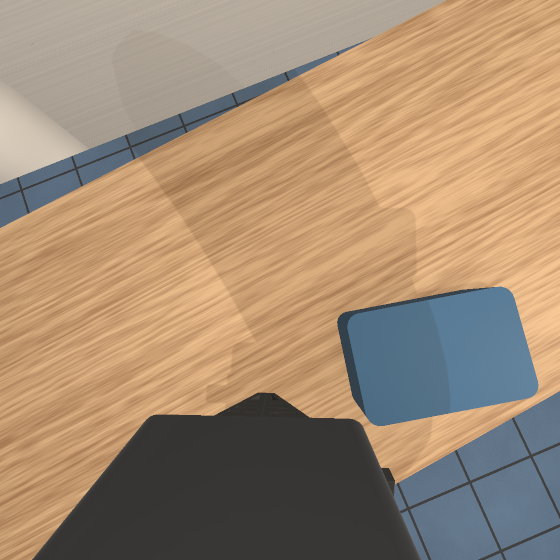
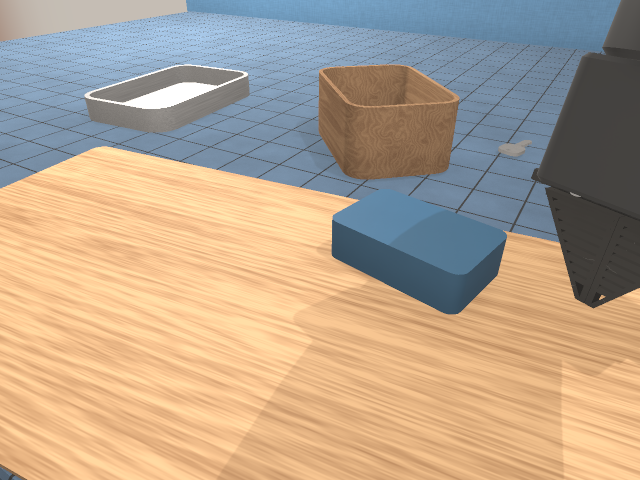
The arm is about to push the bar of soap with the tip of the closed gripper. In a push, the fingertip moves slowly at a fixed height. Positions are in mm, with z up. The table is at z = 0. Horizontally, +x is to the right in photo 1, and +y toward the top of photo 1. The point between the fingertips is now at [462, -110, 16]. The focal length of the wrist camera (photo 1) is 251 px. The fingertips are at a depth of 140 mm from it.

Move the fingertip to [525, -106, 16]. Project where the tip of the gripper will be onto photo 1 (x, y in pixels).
[380, 392]

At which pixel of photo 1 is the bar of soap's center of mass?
[426, 350]

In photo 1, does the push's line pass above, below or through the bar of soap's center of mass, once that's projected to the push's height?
Below it

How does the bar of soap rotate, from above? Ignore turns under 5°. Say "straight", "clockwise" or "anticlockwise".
anticlockwise

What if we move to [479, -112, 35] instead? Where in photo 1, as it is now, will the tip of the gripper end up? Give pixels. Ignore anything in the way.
[298, 418]

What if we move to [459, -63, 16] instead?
[261, 313]
